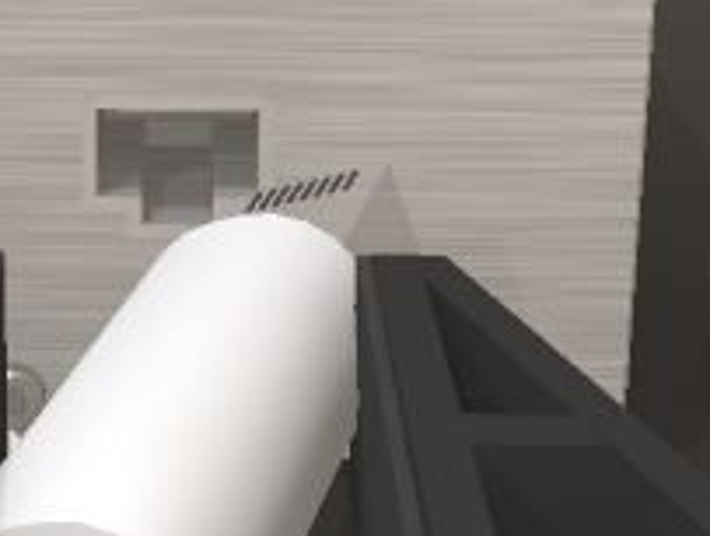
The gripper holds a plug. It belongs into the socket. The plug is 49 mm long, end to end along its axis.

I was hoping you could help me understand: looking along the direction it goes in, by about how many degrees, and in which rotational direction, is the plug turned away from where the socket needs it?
21° counterclockwise
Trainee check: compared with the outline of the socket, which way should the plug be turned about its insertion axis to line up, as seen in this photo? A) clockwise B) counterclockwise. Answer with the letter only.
A
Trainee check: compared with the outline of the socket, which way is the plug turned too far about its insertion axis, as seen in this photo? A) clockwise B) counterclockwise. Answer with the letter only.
B
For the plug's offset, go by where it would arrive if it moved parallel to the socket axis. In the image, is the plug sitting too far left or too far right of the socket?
Right
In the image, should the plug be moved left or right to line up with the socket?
Left
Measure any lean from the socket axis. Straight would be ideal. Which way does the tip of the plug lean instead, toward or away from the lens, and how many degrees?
Away from the lens, 2°
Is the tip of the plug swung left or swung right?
It's swung right.
